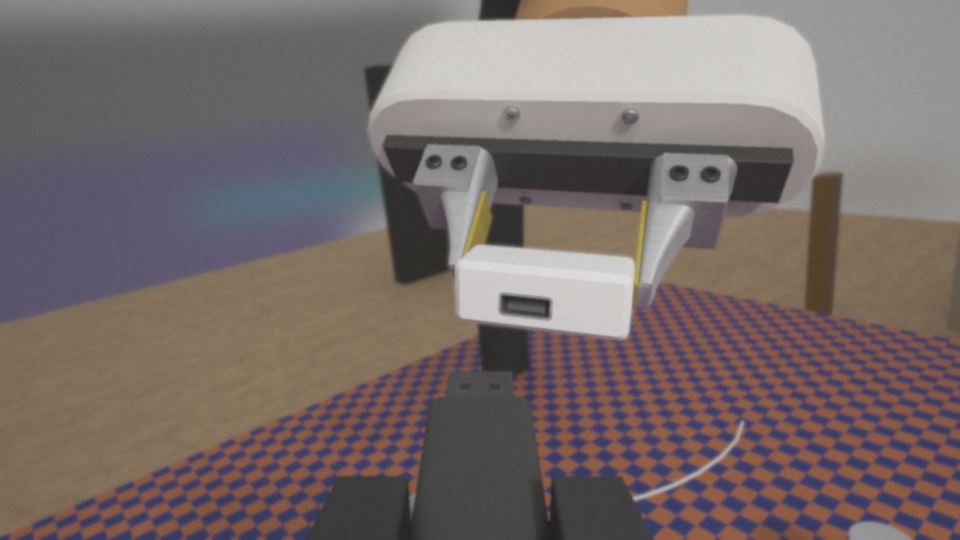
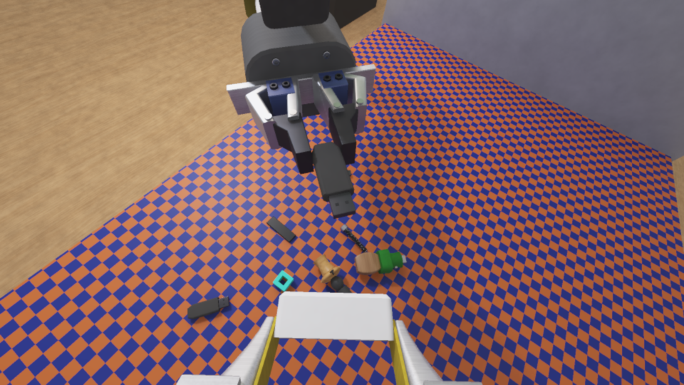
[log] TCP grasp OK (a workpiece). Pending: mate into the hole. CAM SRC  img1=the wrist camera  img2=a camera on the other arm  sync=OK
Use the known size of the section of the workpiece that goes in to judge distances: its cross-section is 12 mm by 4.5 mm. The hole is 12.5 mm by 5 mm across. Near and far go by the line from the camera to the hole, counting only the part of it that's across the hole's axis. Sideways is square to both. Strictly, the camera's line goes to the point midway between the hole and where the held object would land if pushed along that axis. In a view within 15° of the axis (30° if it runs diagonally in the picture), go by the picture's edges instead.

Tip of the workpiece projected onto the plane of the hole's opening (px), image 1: [524, 306]
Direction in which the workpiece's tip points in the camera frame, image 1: [0.00, -0.32, 0.95]
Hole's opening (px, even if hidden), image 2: [343, 296]
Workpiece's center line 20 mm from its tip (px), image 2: [335, 183]
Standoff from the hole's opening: 39 mm
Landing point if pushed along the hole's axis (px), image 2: [343, 296]
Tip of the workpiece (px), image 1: [479, 381]
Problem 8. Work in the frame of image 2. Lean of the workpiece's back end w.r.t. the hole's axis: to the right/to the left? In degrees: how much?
17° left
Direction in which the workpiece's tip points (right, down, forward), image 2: [0.26, 0.82, -0.50]
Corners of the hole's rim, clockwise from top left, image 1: [501, 294], [550, 299], [549, 318], [500, 312]
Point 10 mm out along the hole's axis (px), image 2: [343, 273]
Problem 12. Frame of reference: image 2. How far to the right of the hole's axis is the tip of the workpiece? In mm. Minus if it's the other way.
0
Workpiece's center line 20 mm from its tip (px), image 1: [479, 444]
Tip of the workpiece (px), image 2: [344, 214]
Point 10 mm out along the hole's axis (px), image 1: [516, 321]
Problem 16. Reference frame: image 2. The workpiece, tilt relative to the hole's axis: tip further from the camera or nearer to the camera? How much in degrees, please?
0°
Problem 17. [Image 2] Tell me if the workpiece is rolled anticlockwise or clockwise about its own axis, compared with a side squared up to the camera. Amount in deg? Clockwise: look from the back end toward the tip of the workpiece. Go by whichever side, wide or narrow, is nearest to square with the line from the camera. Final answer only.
9° anticlockwise
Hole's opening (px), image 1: [525, 306]
